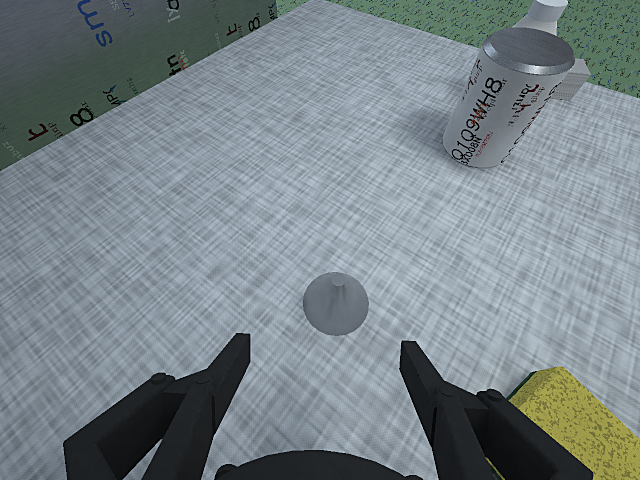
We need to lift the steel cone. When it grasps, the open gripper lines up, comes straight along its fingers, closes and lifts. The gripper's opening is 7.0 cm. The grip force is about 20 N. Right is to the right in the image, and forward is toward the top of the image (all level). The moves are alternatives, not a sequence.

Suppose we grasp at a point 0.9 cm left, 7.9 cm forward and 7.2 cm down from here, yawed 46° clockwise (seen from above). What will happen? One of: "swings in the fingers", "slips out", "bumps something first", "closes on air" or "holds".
bumps something first

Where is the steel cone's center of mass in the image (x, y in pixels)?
[336, 296]

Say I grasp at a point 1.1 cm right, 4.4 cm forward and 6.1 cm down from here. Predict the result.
It slips out as the fingers close.

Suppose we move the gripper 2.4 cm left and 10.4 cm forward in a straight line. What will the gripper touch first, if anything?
Nothing
